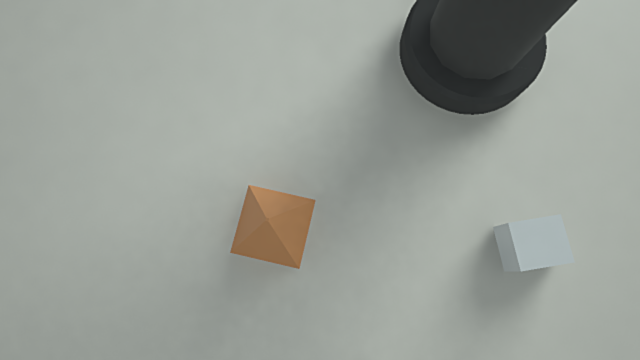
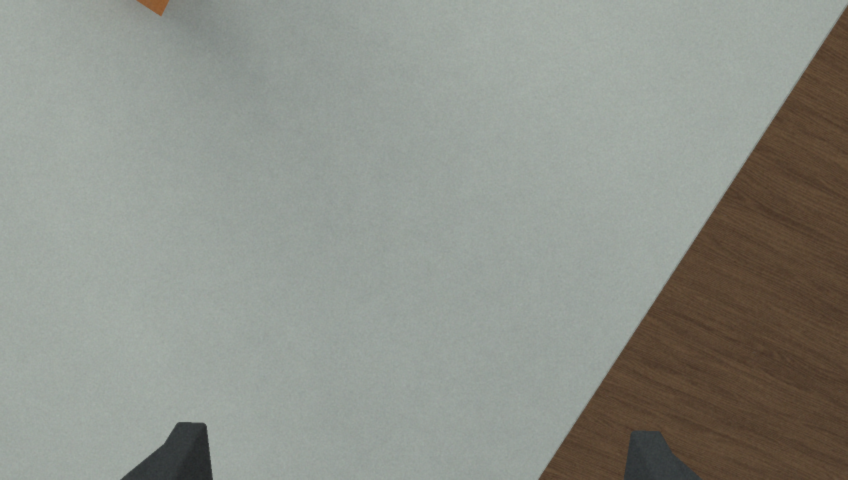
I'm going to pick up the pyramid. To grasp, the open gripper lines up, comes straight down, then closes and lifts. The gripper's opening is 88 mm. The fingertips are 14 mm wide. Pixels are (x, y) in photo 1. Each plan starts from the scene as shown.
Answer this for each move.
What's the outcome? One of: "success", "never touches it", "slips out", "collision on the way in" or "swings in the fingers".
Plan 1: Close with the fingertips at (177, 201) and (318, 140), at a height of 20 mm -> never touches it
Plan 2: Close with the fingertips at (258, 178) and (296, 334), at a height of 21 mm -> slips out
